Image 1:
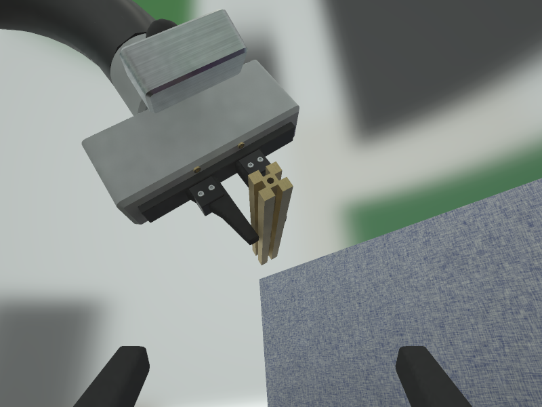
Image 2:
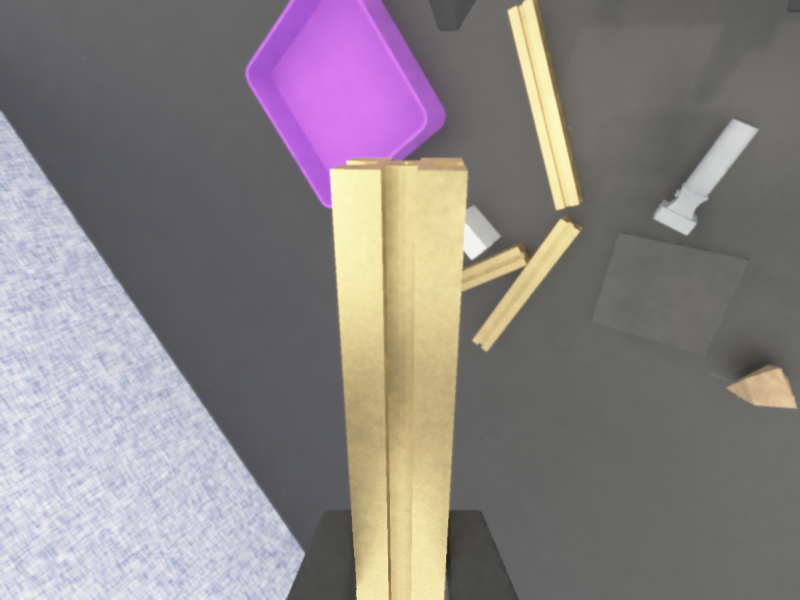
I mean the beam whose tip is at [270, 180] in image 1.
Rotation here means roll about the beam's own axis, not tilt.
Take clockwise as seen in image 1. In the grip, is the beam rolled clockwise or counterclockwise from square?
Clockwise
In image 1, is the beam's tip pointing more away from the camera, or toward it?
Toward
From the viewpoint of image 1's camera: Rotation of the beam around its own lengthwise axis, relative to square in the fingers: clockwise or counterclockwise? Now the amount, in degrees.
Clockwise, 4 deg
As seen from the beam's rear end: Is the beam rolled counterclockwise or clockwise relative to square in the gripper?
Counterclockwise
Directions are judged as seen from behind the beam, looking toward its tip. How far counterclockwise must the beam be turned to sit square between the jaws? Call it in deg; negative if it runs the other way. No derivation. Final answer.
-4
